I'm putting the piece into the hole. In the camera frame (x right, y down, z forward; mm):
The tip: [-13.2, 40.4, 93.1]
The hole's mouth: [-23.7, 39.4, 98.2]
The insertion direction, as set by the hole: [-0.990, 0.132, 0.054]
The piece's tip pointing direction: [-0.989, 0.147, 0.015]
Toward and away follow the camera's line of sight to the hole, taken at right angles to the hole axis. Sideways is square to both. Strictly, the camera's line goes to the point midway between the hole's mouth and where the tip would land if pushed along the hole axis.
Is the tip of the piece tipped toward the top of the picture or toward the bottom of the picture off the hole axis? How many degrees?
2° down
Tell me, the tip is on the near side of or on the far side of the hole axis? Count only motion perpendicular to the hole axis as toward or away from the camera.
near side
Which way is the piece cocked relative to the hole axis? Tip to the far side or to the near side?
near side
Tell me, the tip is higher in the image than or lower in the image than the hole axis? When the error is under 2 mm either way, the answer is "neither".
lower
